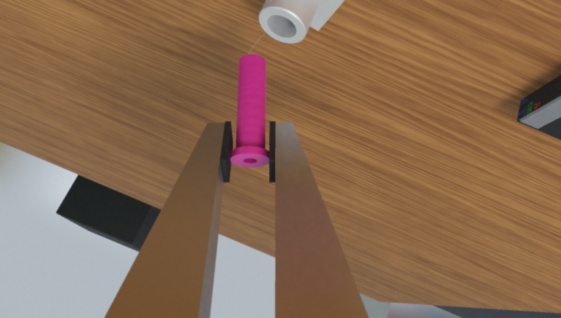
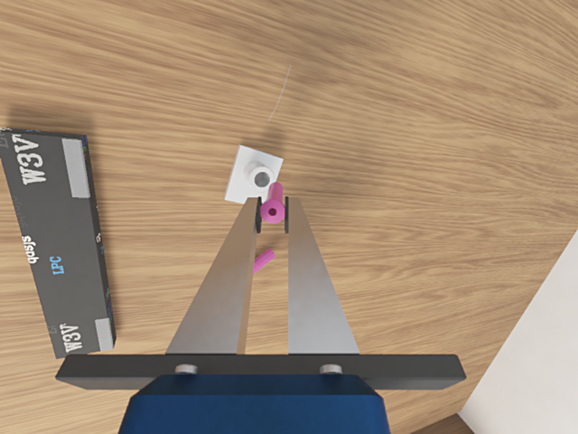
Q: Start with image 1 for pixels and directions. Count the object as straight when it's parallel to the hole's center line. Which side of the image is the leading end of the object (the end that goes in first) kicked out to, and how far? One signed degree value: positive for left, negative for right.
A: 20°
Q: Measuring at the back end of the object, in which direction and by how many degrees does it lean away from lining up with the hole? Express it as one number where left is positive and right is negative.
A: -20°
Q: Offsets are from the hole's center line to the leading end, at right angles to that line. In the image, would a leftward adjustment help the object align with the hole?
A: No
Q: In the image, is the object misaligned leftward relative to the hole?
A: Yes
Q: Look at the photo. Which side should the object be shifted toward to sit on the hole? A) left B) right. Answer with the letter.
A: B
